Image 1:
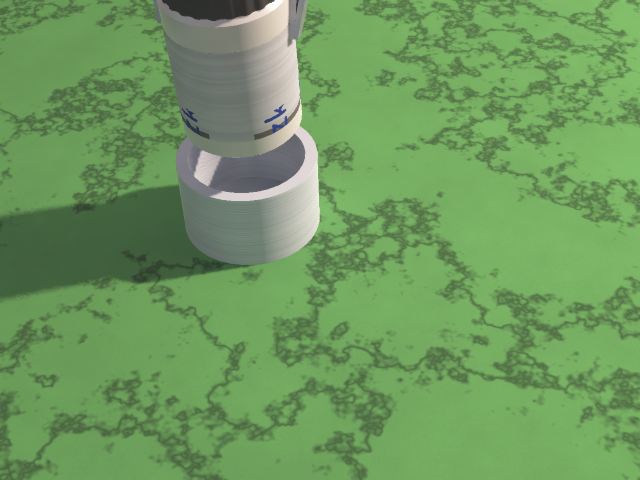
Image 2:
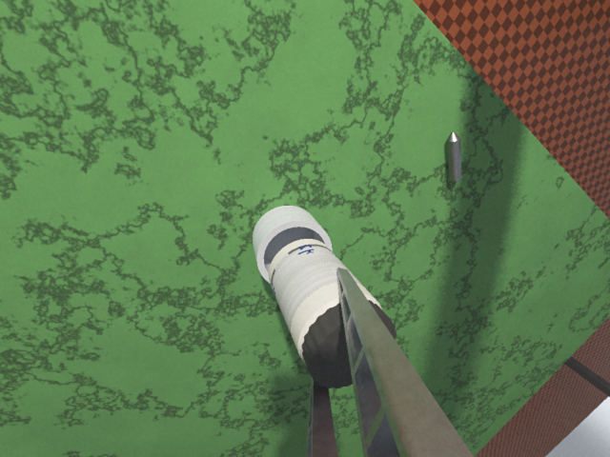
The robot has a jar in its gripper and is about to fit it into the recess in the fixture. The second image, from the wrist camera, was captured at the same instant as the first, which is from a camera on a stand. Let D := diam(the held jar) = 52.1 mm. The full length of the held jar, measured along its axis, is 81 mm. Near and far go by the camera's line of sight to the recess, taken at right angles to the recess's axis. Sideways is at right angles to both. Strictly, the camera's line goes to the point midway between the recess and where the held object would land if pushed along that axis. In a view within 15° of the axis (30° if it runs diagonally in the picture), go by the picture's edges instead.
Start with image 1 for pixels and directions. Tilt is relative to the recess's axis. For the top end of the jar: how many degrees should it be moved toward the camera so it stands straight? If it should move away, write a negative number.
-5°
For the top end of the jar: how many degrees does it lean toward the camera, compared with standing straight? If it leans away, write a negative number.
+5°
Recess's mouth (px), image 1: x=246, y=155
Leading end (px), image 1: x=243, y=120
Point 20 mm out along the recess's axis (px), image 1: x=243, y=118
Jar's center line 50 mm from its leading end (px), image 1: x=228, y=25
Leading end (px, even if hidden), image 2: x=301, y=268
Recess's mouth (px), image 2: x=295, y=256
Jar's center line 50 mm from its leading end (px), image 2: x=329, y=311
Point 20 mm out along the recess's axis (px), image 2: x=302, y=268
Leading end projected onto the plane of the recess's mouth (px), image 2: x=295, y=256
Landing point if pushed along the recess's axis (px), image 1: x=246, y=154
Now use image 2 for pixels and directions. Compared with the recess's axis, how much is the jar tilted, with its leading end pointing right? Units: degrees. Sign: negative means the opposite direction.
-4
